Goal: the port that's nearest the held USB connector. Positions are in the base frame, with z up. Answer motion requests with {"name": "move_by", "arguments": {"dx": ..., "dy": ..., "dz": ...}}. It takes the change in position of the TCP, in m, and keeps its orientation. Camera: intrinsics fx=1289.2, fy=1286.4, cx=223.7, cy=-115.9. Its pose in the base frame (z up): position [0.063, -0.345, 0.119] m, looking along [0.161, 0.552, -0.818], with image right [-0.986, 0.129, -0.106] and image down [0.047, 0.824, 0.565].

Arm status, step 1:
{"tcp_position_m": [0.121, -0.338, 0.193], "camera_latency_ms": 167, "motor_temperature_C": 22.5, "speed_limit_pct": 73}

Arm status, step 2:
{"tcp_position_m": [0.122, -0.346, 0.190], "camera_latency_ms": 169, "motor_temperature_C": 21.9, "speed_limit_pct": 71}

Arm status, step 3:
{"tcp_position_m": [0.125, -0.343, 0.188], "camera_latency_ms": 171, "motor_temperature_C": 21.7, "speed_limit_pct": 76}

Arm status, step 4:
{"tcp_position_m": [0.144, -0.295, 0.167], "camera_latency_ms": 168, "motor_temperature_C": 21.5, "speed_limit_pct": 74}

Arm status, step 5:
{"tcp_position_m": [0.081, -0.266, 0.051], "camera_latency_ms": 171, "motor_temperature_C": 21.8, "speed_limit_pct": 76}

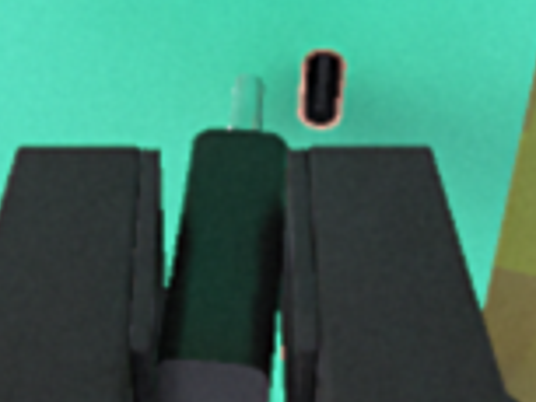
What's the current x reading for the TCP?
0.081
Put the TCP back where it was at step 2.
{"name": "move_by", "arguments": {"dx": 0.041, "dy": -0.080, "dz": 0.139}}
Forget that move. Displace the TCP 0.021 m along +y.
{"name": "move_by", "arguments": {"dx": 0.000, "dy": 0.021, "dz": 0.000}}
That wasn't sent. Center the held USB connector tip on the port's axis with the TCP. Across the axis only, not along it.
{"name": "move_by", "arguments": {"dx": -0.006, "dy": 0.000, "dz": 0.000}}
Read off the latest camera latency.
171 ms
